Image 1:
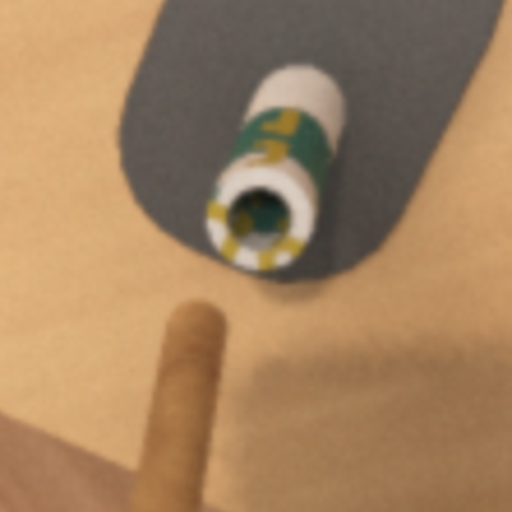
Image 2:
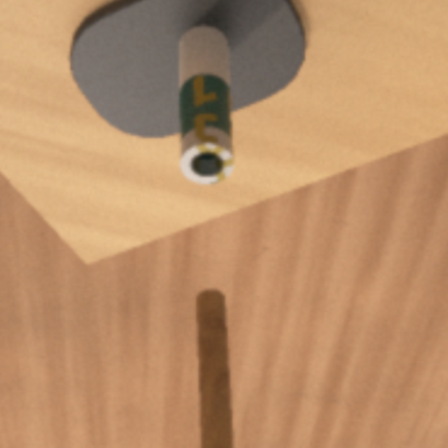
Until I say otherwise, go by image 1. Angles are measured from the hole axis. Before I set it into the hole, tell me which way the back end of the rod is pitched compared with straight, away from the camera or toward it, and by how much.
Away from the camera by 4°

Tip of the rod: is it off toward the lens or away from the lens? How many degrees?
Toward the lens, 4°

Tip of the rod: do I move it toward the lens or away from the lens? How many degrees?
Away from the lens, 4°

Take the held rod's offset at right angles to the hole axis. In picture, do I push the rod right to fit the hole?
Yes

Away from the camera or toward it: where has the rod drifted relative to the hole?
Toward it

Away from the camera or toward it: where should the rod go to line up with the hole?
Away from it

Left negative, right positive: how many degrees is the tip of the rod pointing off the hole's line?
-5°
